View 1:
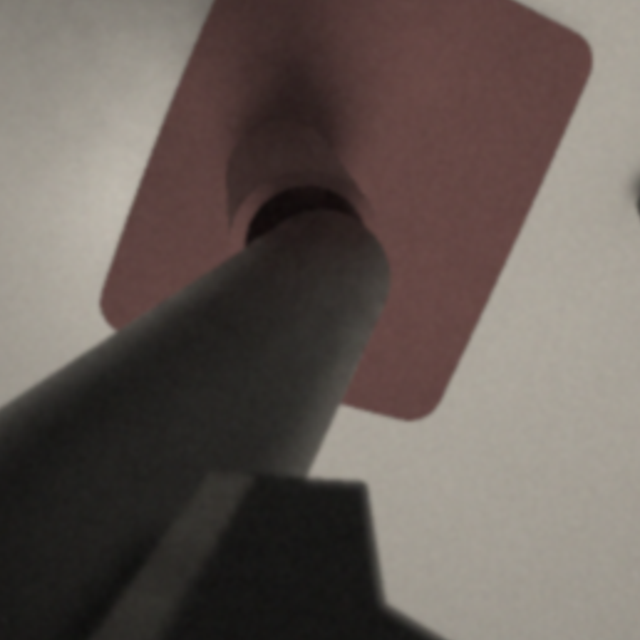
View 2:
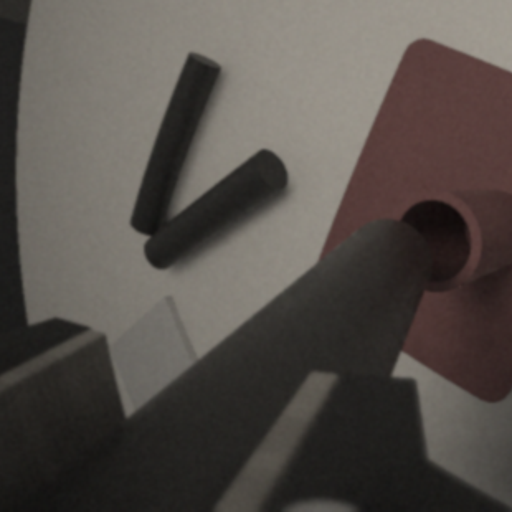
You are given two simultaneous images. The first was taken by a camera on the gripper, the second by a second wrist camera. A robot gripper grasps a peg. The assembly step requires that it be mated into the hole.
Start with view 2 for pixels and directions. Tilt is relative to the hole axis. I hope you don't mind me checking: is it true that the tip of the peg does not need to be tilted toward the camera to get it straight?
No
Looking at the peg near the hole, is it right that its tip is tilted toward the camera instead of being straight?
No
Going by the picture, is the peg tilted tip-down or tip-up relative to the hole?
tip-up
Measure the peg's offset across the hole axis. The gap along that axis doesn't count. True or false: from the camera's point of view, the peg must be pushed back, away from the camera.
False
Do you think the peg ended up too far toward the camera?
No
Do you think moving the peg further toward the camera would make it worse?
No
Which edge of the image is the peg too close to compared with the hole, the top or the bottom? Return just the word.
bottom
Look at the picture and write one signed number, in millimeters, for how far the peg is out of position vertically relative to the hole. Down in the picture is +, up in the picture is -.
+2.9 mm
